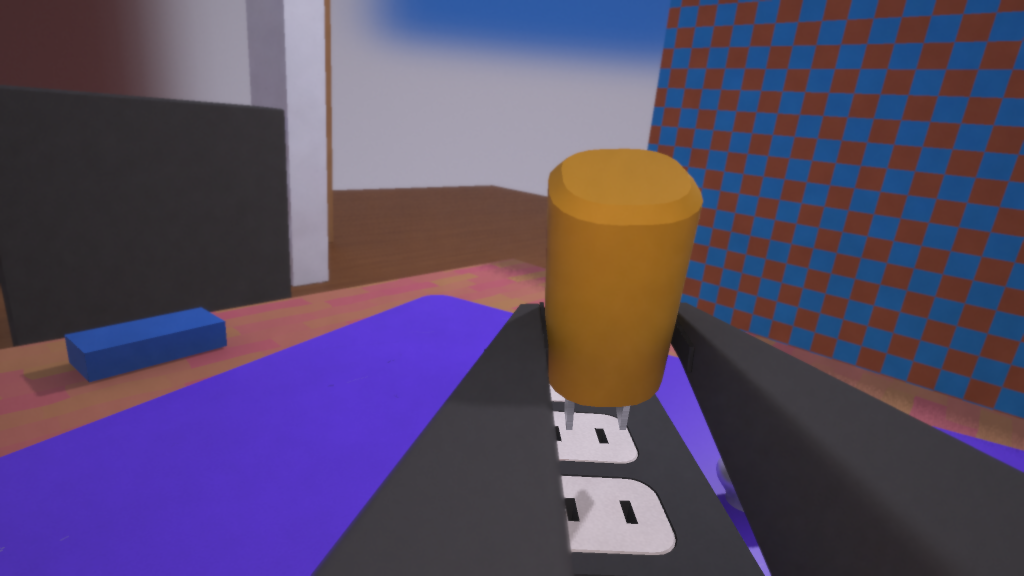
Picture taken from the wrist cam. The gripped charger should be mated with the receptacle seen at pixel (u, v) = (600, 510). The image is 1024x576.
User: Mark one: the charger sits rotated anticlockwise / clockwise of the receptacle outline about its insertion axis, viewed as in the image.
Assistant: clockwise

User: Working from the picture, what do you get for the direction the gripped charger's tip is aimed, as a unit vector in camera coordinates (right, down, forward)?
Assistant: [0.02, 0.79, 0.62]

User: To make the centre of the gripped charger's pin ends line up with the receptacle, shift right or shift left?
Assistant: right

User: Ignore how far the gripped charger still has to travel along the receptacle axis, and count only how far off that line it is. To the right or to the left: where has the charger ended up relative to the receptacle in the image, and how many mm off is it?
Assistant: To the left, 4.4 mm

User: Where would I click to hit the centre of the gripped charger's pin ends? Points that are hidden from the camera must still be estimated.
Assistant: (594, 420)

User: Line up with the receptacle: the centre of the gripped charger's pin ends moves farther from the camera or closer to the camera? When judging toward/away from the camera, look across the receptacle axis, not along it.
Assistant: closer

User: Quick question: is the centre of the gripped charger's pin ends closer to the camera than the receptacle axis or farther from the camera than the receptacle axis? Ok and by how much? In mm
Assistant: farther, 16.4 mm

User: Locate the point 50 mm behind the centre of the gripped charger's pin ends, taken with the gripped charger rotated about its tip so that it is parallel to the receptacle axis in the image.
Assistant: (625, 216)

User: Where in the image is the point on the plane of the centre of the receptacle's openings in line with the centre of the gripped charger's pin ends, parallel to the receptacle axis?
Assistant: (587, 463)

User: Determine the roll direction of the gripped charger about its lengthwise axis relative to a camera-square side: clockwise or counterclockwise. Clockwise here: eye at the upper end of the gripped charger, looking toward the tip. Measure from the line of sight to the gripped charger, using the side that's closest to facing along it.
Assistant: counterclockwise

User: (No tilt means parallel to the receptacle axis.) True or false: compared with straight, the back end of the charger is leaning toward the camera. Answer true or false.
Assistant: true

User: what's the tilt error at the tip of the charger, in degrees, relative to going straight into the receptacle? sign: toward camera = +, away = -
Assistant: -22°

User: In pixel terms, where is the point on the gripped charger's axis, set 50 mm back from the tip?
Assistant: (615, 249)

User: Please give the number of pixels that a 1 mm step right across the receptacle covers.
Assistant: 4.7

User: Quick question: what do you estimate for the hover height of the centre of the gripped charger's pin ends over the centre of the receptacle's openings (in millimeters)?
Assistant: 12.2 mm

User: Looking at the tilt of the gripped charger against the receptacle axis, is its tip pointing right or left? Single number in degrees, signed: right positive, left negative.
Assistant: 1
